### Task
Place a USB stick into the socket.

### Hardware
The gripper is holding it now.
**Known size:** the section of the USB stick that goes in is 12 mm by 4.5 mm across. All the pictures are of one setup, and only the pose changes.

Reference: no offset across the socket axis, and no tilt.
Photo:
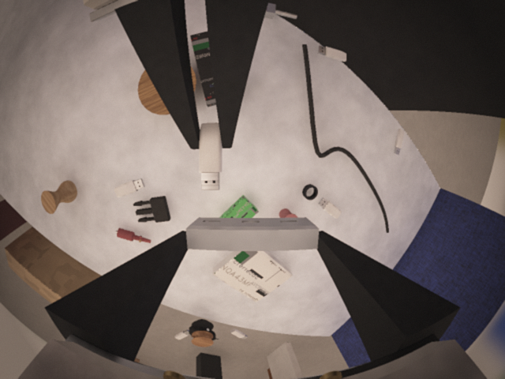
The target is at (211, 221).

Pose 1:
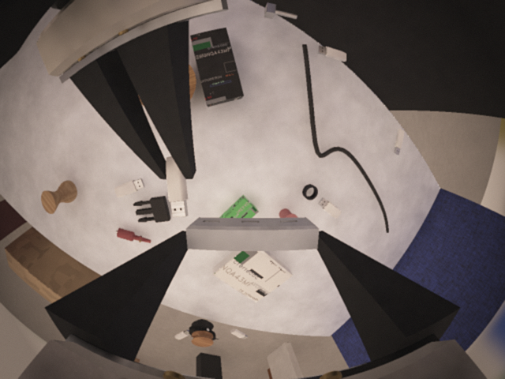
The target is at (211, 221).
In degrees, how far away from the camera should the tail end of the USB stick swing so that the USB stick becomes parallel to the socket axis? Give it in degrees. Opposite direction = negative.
-7
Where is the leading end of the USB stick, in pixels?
(180, 216)
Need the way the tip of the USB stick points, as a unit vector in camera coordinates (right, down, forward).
[0.11, 0.99, 0.00]

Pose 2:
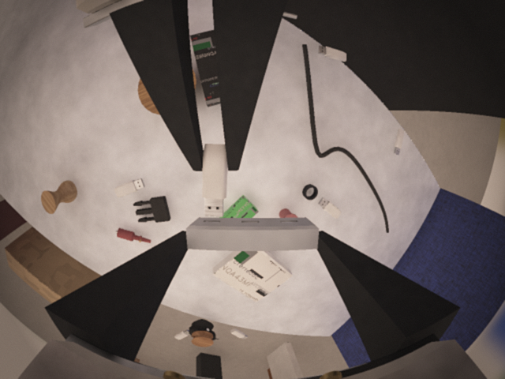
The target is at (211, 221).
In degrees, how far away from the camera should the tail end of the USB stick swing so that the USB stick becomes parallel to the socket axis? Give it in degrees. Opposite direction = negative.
5
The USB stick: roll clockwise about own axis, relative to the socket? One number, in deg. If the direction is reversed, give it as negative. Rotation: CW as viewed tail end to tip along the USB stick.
0
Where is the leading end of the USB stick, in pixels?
(214, 215)
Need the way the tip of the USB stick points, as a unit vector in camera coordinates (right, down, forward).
[-0.05, 0.98, 0.16]

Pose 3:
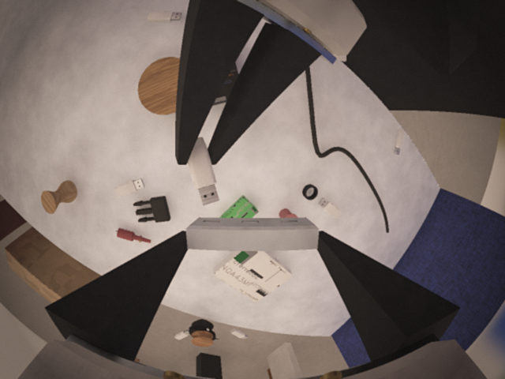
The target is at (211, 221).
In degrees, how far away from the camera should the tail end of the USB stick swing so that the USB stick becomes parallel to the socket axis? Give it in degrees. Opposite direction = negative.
-4
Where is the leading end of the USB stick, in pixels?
(211, 203)
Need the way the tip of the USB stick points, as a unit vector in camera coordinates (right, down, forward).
[0.28, 0.96, 0.07]

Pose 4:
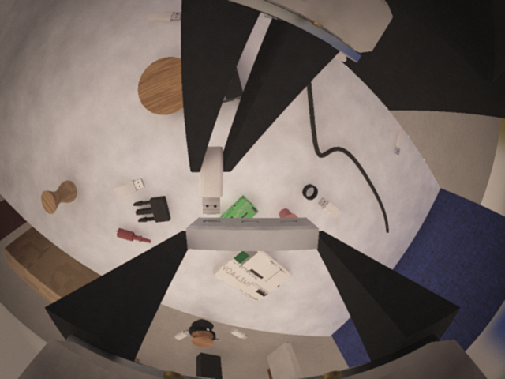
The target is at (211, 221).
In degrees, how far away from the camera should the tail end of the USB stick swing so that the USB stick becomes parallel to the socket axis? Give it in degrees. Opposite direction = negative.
3
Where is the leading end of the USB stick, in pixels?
(211, 213)
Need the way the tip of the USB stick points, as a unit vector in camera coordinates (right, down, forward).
[-0.03, 0.99, 0.12]

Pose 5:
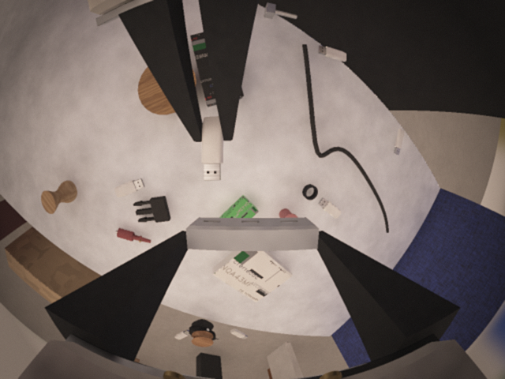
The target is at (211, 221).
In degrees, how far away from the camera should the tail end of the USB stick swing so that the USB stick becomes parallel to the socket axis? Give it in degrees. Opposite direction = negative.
-1
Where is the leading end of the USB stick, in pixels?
(212, 180)
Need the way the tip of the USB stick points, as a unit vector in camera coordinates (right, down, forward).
[0.00, 1.00, 0.07]

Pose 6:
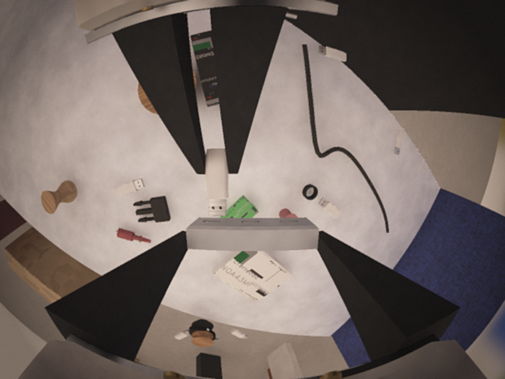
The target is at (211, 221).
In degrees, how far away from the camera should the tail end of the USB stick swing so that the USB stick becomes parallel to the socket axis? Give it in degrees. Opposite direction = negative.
0
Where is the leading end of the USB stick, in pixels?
(217, 215)
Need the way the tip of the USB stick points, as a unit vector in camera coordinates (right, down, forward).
[0.00, 1.00, 0.08]

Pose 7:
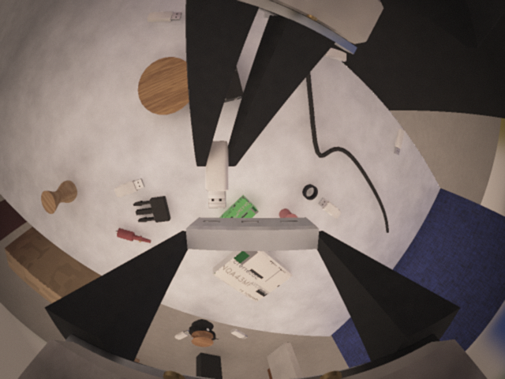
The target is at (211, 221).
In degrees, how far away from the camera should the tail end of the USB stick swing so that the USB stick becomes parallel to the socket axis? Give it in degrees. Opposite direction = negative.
0
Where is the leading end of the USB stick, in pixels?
(217, 207)
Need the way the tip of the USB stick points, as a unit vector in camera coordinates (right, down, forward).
[0.00, 1.00, 0.08]
